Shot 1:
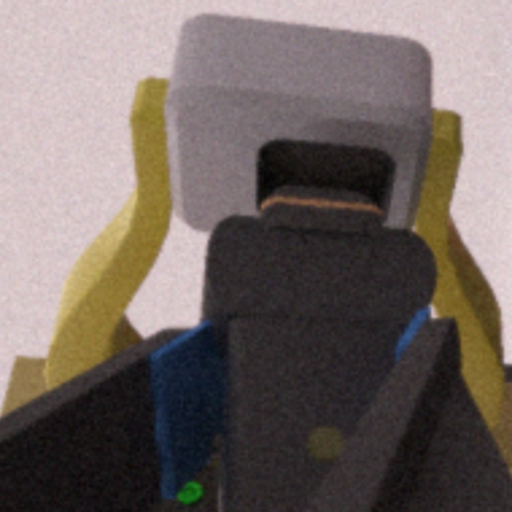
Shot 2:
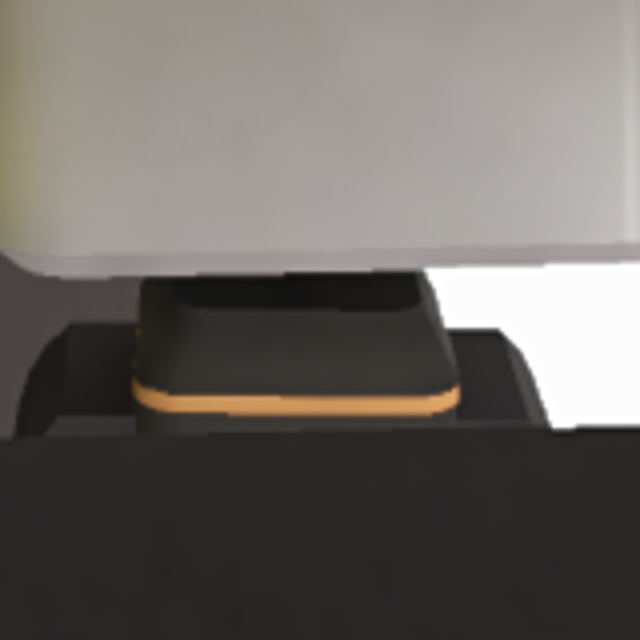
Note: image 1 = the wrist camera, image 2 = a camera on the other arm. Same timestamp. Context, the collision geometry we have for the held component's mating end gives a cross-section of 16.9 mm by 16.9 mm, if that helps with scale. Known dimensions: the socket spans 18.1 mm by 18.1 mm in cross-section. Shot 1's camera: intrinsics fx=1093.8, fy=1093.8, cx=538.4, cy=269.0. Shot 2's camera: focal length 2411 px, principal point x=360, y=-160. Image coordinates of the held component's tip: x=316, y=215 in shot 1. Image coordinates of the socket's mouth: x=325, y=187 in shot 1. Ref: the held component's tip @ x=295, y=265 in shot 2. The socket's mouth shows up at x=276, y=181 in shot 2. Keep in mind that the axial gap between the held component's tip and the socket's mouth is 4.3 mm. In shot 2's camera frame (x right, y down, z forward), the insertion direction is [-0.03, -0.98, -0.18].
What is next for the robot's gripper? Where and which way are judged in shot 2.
Tilt the held component's tail end 3.8° right, pivoting on its tip. Turn it 4.3° counterclockwise, as seen from its tail end. Shift the held component 0.8 mm left and 1.6 mm away from the camera. Then push it straight in.
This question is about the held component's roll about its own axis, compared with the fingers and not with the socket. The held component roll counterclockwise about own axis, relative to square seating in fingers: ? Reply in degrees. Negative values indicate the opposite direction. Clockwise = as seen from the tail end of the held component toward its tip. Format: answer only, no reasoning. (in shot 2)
-19.1
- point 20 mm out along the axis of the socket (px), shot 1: x=317, y=298
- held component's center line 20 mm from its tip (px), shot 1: x=317, y=329
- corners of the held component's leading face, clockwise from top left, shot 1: x=276, y=184, x=367, y=192, x=353, y=244, x=267, y=238
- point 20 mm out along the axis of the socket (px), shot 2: x=289, y=522
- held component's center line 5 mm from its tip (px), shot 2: x=292, y=352
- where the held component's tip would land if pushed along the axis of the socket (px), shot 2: x=292, y=189
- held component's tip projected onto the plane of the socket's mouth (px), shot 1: x=318, y=193
